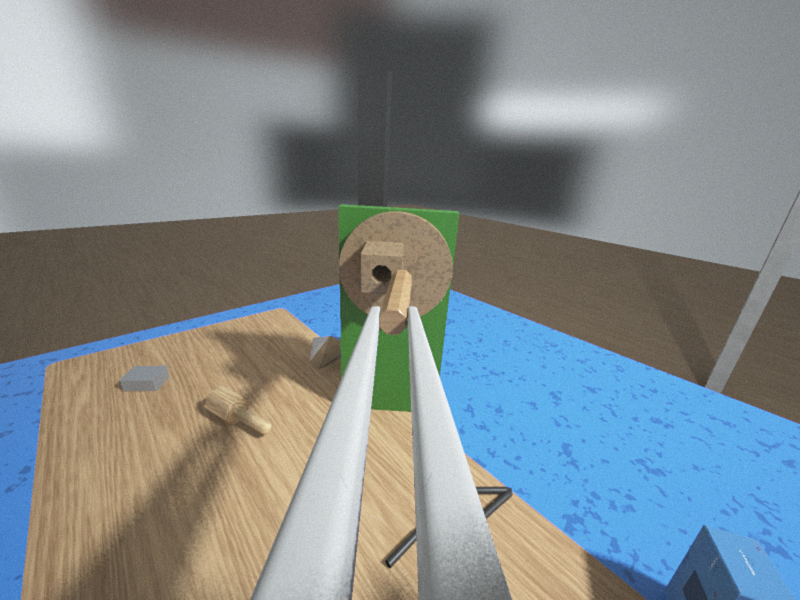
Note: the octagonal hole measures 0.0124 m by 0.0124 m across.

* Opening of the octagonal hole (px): (381,274)
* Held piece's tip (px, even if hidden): (401,279)
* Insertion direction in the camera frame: [0.03, -0.39, 0.92]
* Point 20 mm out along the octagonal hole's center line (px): (378,286)
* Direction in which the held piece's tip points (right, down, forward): [0.06, -0.34, 0.94]
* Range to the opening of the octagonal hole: 21.3 cm
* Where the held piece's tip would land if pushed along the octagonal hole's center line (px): (401,277)
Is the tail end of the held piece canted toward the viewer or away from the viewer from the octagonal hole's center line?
Toward
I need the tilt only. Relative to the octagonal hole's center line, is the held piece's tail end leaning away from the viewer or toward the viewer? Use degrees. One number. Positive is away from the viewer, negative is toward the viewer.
-3
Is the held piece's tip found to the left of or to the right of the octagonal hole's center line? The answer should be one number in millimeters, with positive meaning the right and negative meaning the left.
12.8
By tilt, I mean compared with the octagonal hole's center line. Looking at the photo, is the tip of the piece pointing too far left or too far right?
It's pointing too far right.
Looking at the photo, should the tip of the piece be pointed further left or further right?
It should be pointed further left.
